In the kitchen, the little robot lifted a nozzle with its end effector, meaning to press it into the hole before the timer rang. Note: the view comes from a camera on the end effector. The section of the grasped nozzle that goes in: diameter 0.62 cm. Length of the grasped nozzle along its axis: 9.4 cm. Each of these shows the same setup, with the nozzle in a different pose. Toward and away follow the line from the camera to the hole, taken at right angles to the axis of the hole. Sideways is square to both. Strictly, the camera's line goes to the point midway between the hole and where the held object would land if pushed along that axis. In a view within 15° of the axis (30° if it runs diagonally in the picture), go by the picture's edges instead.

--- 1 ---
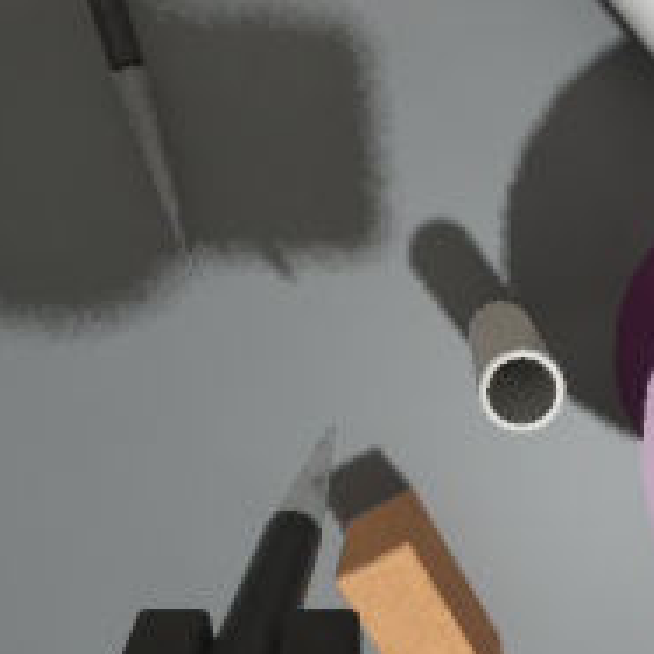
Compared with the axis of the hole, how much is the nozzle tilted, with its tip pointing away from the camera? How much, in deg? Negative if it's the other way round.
-1

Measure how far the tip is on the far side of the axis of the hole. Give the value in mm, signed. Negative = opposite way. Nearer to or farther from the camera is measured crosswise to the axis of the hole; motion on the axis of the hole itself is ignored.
6.9

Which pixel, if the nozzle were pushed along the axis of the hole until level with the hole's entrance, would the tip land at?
(332, 427)

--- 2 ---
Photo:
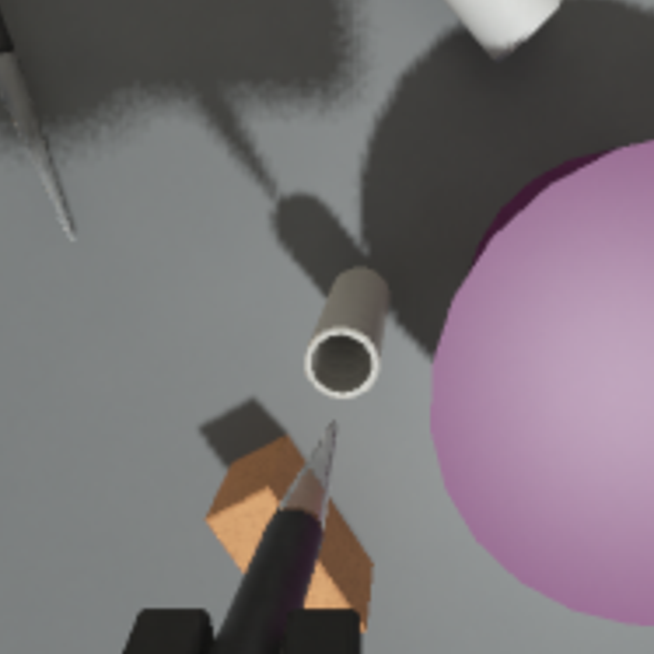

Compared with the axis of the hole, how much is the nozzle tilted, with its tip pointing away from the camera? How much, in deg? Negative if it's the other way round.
4

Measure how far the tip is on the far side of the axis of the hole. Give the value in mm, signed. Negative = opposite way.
2.2

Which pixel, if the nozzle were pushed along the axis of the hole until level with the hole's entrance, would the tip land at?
(346, 377)

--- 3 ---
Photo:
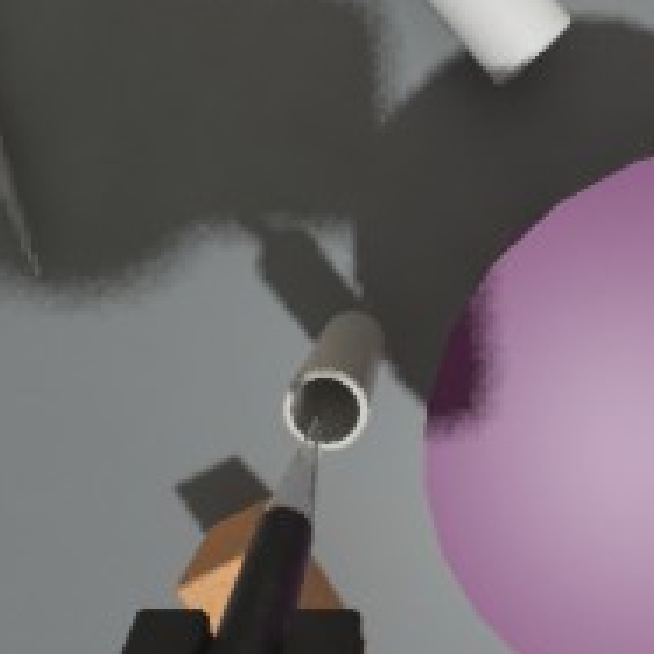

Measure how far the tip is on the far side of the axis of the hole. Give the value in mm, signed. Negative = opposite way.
1.4

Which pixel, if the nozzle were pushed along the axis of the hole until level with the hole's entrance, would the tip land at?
(319, 417)

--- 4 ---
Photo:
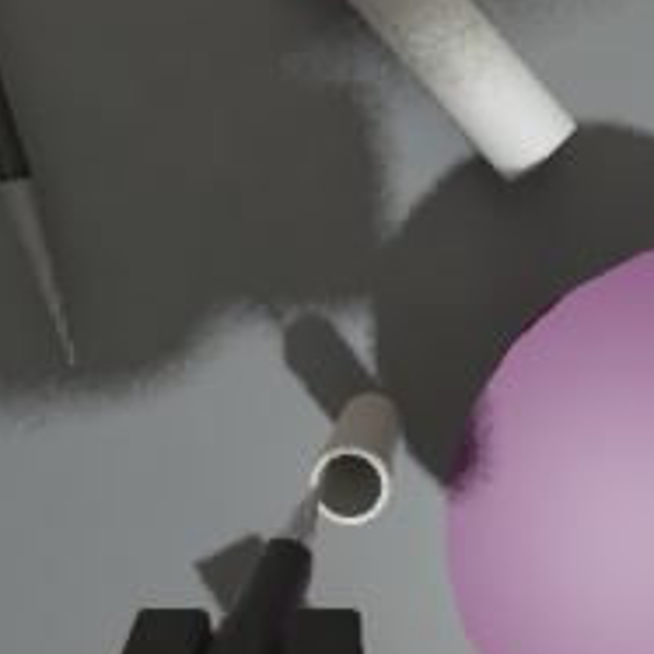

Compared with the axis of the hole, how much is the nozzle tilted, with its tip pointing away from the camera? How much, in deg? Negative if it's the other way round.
4

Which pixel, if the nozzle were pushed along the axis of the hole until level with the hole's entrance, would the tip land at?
(321, 476)

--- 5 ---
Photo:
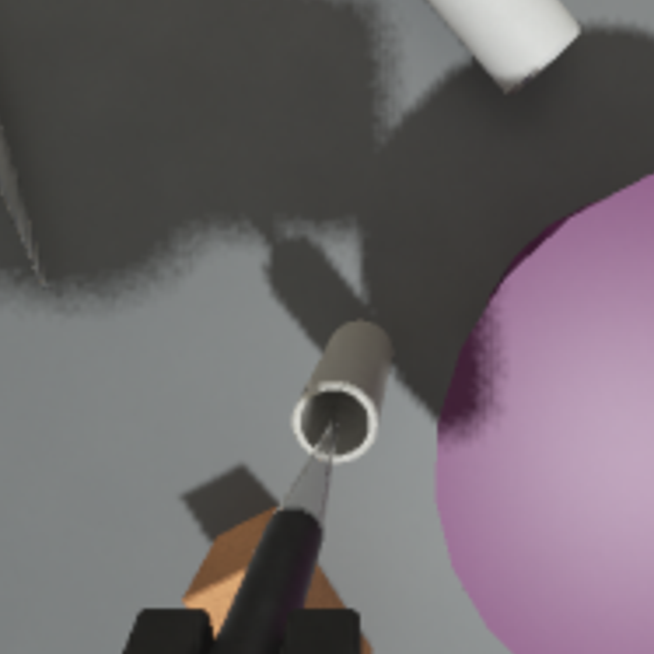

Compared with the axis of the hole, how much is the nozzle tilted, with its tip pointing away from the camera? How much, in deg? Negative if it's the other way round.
0

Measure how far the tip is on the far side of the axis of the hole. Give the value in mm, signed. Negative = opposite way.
0.0

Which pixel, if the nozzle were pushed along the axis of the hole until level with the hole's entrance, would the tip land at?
(334, 423)

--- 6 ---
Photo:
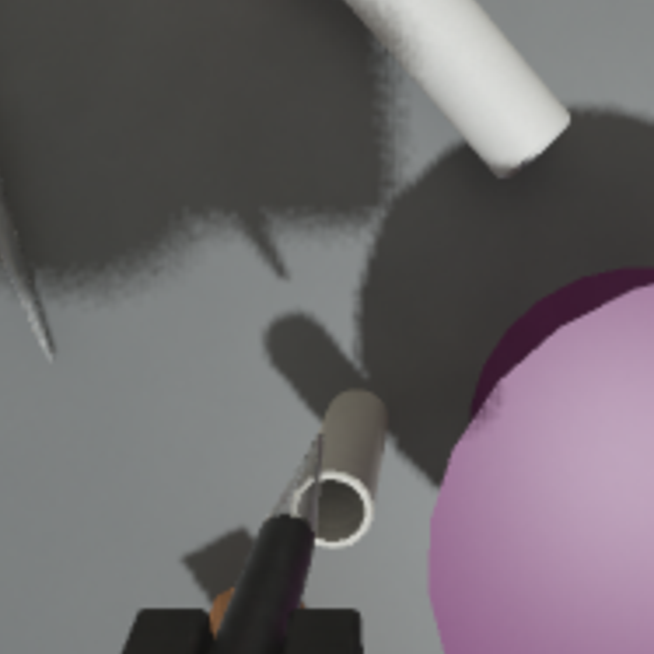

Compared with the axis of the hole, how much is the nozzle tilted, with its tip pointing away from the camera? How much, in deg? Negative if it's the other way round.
2

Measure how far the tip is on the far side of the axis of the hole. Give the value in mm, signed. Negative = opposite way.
-11.4

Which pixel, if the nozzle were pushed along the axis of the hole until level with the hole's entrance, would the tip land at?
(321, 435)

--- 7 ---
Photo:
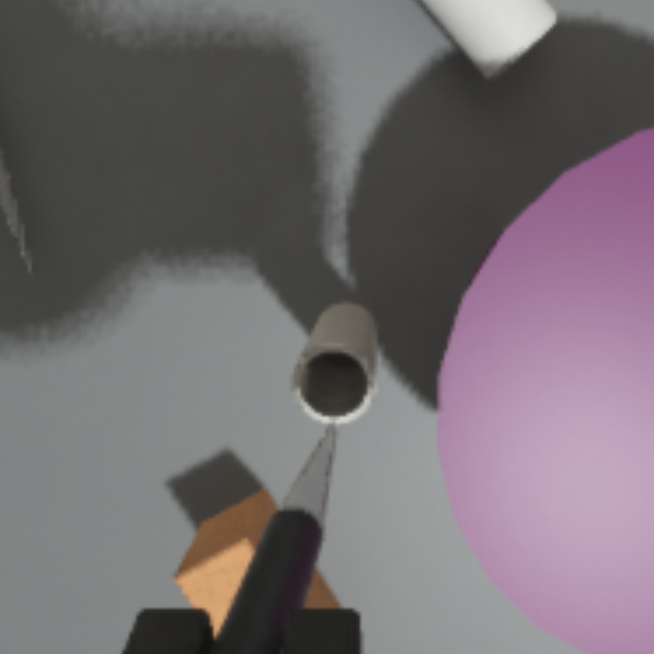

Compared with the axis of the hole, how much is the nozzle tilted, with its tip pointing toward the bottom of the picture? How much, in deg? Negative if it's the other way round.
-3

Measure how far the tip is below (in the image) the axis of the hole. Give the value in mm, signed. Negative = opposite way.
5.0

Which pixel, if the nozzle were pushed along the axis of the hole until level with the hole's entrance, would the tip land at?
(336, 415)

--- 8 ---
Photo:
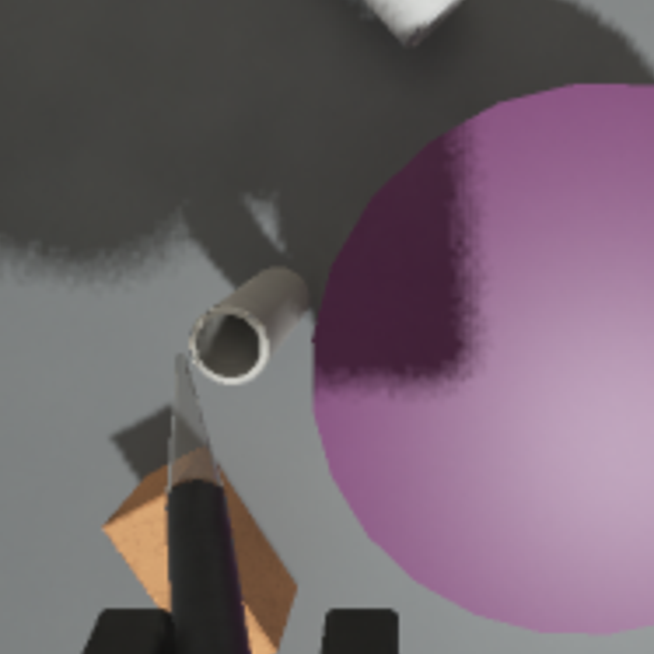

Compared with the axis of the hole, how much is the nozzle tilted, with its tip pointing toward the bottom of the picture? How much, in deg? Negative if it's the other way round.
-11

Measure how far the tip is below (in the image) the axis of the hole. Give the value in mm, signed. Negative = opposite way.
-2.3

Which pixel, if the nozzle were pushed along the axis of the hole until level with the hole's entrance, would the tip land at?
(209, 332)
